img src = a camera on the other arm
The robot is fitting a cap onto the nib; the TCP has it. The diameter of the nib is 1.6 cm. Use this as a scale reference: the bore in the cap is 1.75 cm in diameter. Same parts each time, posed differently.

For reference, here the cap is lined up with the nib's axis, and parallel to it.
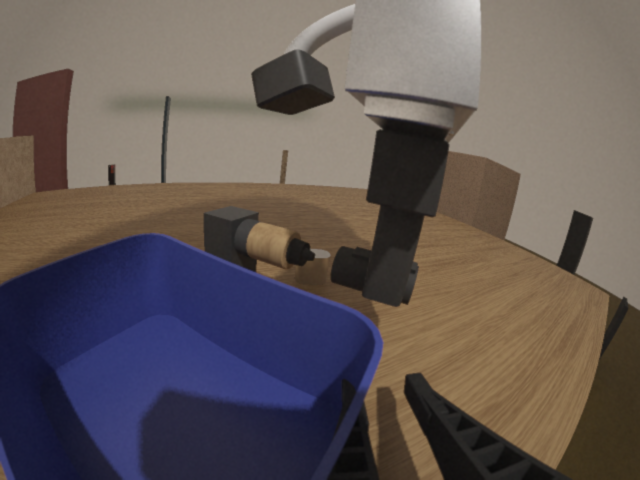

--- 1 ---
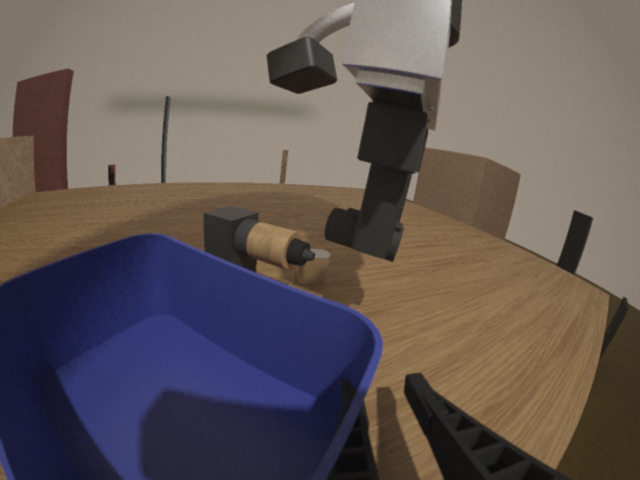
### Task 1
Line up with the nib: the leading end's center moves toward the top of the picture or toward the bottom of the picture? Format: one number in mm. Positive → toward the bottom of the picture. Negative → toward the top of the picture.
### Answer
22
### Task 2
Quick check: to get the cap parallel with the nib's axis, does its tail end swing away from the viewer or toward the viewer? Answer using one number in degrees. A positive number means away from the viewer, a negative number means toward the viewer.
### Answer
-0.9
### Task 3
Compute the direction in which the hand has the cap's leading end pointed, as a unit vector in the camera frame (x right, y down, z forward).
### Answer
[-0.90, -0.30, 0.32]

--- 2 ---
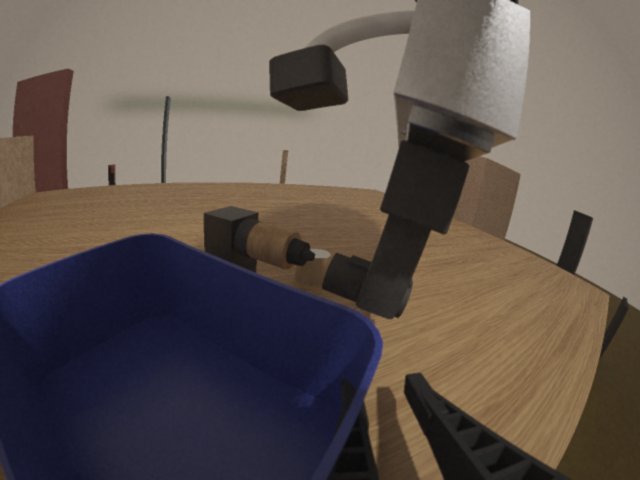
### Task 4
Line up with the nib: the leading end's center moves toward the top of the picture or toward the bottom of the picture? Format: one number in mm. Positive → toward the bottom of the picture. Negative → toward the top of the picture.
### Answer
-5
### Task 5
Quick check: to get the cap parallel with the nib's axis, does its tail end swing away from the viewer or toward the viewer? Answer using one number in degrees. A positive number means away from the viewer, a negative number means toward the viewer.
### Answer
-7.3
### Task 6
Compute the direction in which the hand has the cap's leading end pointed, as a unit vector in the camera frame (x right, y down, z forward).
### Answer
[-0.91, -0.34, 0.22]

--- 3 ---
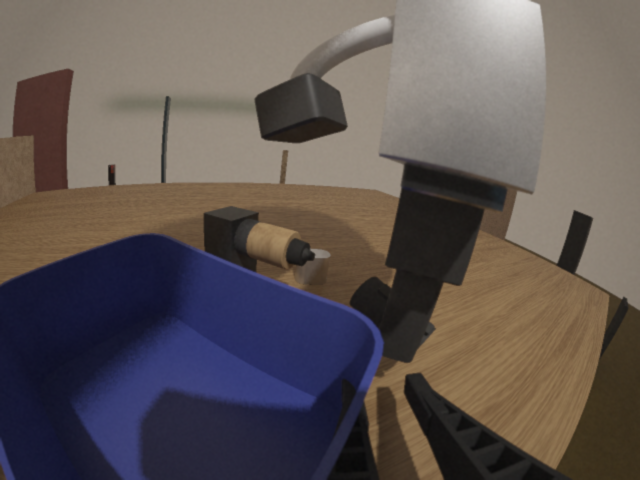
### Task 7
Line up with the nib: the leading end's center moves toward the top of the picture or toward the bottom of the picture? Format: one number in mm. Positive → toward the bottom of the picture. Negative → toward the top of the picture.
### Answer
-10
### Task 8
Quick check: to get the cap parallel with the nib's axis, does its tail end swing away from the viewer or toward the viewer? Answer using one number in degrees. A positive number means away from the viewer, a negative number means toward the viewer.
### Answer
13.0
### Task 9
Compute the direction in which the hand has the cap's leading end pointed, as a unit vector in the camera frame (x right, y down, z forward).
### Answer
[-0.63, -0.56, 0.54]

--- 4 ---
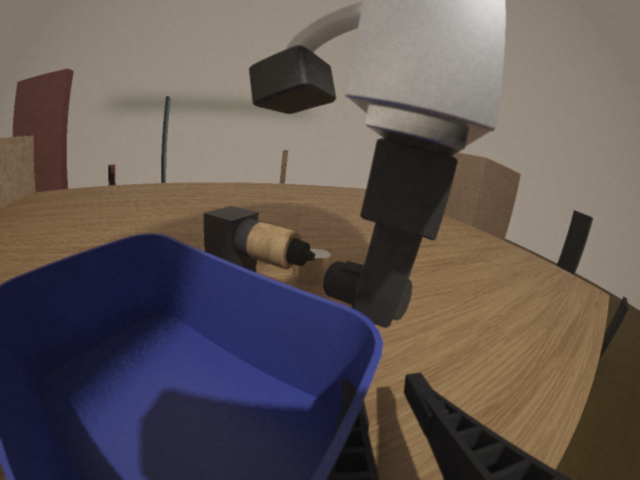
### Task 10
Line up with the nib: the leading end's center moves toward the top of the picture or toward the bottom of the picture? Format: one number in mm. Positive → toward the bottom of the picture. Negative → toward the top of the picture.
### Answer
-9
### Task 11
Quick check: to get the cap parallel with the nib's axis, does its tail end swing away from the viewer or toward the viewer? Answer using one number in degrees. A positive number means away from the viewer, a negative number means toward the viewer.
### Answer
21.0
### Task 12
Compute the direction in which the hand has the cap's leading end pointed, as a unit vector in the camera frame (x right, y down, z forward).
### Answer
[-0.74, -0.16, 0.65]

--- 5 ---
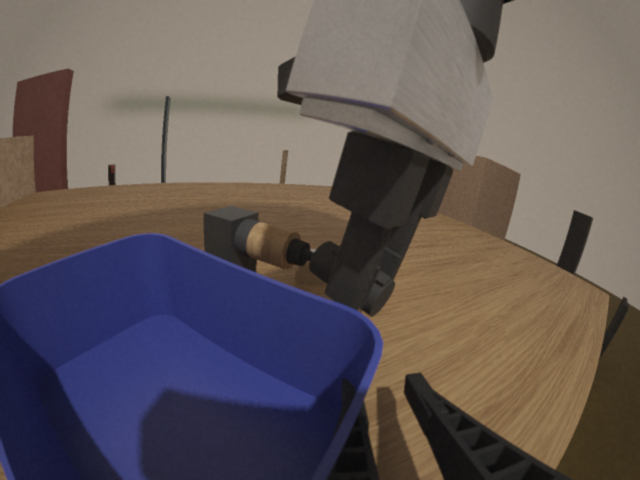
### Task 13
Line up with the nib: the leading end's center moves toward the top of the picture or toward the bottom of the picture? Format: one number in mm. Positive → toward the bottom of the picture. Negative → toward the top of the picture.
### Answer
1
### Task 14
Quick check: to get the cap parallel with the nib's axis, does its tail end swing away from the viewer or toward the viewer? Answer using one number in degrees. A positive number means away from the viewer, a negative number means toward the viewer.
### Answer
13.1
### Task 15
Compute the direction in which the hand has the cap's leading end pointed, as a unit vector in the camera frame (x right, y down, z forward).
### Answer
[-0.70, -0.46, 0.54]
